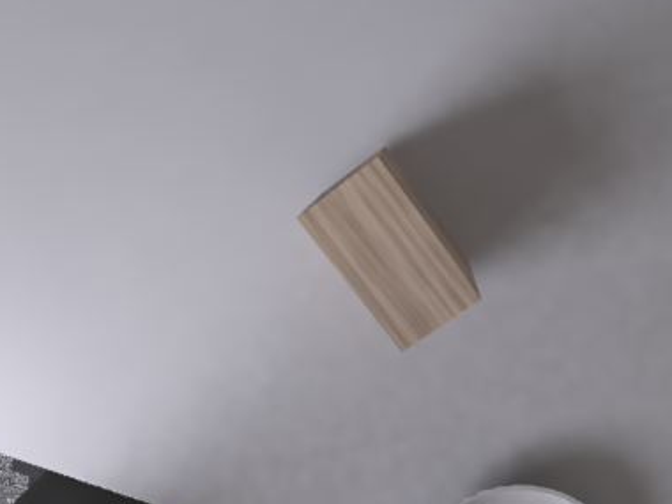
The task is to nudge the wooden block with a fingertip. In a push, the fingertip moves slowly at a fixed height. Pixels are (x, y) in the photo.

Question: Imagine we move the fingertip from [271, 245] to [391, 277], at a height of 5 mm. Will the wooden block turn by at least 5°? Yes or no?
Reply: Yes

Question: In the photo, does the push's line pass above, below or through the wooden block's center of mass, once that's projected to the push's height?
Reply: Below it

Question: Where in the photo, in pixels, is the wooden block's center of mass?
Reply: [393, 242]
